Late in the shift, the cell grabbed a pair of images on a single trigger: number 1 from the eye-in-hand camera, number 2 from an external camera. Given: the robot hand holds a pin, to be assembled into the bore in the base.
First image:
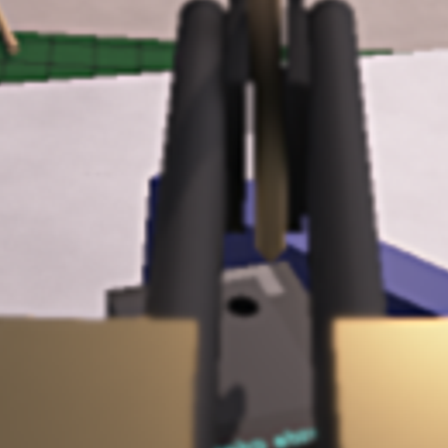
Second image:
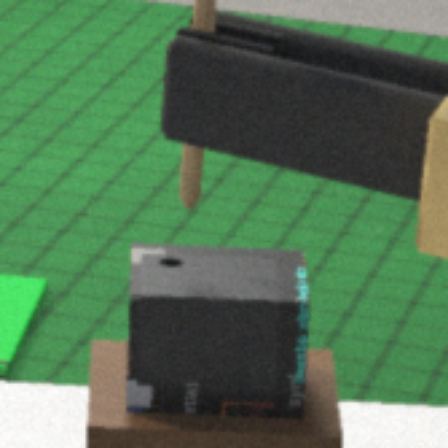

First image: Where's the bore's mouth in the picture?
(242,306)
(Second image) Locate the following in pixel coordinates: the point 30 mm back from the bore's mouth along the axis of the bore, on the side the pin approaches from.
(177,111)
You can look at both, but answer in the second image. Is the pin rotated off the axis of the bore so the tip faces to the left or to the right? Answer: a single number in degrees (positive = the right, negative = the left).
-2
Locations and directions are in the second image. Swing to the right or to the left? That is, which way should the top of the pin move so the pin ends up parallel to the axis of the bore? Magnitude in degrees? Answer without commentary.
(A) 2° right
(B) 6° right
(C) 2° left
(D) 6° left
C
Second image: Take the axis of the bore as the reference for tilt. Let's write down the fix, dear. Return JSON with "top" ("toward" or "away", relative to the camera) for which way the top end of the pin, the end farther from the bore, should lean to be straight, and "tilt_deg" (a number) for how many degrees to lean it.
{"top": "away", "tilt_deg": 9}
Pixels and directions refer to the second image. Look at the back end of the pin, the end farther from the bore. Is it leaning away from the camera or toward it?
Toward it
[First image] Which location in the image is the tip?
(270,257)
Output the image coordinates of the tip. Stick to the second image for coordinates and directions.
(189,207)
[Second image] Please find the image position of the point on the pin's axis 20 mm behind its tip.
(196,112)
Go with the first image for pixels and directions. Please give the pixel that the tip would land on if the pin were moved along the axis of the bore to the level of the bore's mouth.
(261,318)
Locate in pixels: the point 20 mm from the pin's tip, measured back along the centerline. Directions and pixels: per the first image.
(267,135)
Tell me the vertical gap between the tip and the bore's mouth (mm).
10.7
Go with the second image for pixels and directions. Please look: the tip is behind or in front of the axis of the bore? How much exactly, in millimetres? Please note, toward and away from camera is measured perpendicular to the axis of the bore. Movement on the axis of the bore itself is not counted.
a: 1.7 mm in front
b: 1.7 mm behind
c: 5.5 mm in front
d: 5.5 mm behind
b
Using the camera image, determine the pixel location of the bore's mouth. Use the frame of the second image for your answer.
(171,262)
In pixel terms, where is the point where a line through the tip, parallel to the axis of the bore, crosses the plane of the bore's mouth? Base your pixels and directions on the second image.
(186,260)
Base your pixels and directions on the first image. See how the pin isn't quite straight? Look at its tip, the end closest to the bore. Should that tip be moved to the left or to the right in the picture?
Left
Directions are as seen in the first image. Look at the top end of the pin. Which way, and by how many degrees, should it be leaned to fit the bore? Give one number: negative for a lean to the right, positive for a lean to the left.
-7°
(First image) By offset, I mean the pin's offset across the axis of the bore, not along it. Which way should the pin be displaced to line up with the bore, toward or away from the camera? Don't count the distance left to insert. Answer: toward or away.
away
